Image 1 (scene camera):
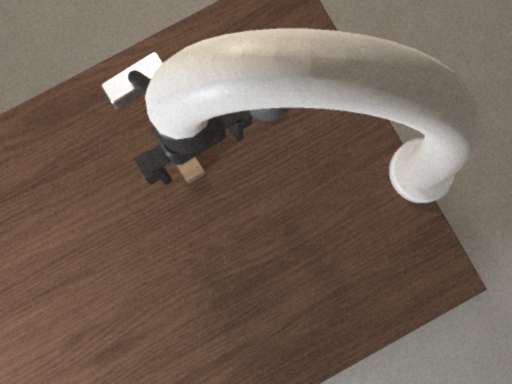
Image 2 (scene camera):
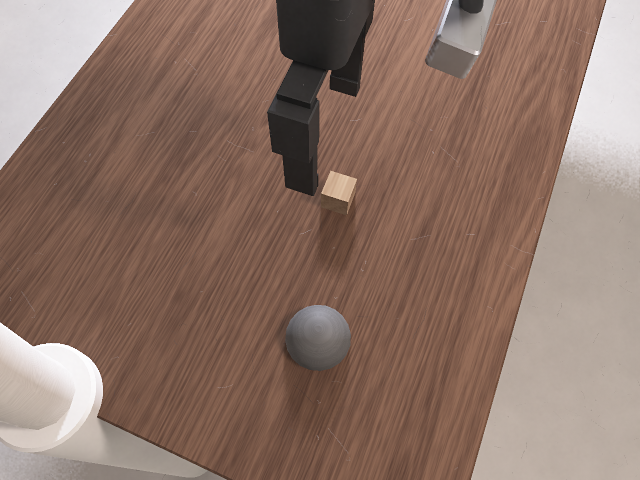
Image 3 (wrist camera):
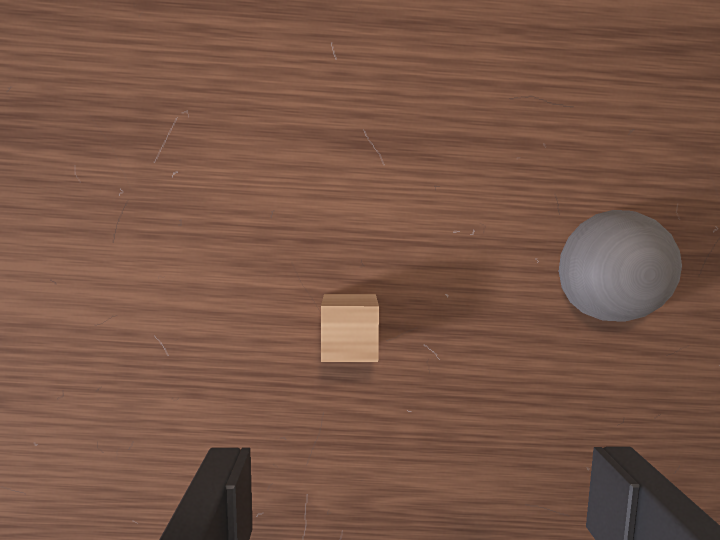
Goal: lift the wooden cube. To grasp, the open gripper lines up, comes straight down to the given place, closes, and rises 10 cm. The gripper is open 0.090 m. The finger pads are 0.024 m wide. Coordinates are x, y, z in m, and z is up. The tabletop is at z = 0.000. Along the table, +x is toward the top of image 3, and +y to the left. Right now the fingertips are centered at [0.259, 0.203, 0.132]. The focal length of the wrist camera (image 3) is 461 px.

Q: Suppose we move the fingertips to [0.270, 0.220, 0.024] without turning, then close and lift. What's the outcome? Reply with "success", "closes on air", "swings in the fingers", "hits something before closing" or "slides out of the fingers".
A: success
